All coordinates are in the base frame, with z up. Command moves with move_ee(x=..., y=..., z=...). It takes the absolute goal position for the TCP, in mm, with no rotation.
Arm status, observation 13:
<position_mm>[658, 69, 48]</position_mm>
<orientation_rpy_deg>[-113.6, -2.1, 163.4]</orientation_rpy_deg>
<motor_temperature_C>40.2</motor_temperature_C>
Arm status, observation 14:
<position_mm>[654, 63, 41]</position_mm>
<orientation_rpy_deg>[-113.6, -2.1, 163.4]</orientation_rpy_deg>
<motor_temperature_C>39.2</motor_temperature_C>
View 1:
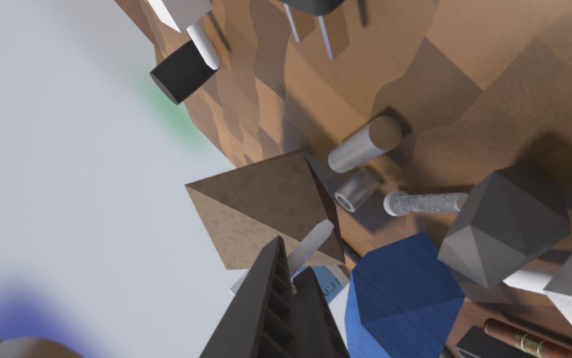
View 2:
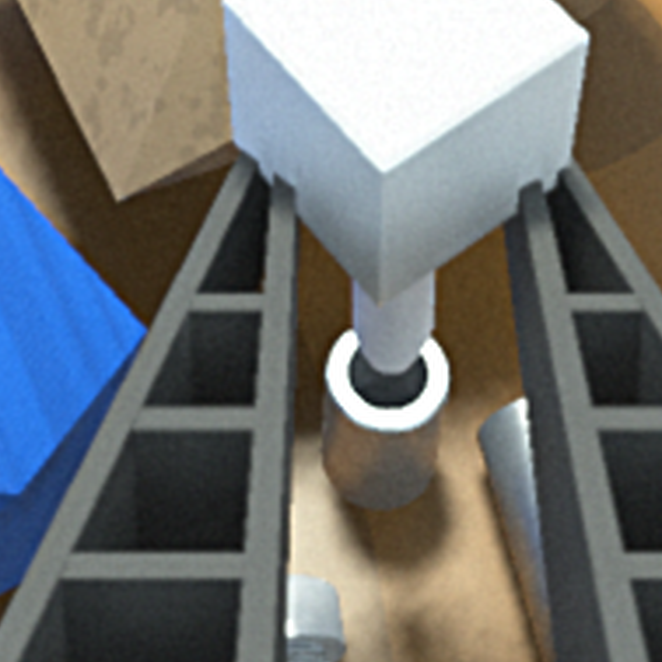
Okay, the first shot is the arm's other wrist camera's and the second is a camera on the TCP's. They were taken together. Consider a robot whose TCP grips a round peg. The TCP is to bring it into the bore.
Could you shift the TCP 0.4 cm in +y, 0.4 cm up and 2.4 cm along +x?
move_ee(x=678, y=67, z=45)
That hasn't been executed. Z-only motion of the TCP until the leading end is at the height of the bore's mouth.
move_ee(x=654, y=63, z=30)
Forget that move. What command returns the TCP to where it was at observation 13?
move_ee(x=658, y=69, z=48)
